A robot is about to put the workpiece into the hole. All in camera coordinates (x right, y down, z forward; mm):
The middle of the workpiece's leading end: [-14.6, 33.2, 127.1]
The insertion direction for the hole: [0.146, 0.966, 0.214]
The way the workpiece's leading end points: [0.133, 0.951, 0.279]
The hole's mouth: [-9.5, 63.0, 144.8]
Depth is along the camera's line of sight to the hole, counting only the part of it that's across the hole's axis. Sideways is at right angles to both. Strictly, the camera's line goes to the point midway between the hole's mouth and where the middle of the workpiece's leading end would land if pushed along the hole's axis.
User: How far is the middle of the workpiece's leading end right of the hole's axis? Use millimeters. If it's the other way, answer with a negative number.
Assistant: -2
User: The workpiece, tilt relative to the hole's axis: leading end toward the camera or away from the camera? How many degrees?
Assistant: Away, 4°
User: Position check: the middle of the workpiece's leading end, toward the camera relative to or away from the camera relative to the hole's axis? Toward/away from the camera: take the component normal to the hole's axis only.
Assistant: Toward
